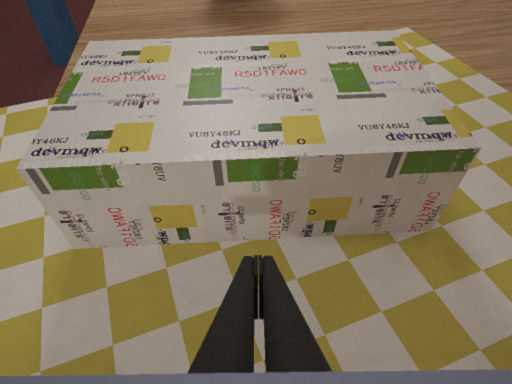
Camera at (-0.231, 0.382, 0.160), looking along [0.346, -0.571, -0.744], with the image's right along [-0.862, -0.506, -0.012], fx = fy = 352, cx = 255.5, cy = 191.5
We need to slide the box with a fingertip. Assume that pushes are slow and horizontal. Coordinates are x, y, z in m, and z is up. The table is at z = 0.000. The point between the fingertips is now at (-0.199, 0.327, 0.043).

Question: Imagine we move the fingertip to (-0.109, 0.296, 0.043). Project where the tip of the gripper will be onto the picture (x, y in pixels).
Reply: (137, 147)

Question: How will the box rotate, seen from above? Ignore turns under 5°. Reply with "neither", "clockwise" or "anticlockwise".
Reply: clockwise

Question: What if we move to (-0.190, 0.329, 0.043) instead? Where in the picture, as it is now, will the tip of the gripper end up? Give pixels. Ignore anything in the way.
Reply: (235, 268)

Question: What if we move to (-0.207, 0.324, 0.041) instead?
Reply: (282, 282)

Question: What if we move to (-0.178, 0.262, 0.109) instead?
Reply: (297, 15)

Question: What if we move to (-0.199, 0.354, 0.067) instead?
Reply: (208, 309)

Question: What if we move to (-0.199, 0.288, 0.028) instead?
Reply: (300, 226)

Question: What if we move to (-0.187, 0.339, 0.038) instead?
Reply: (214, 292)
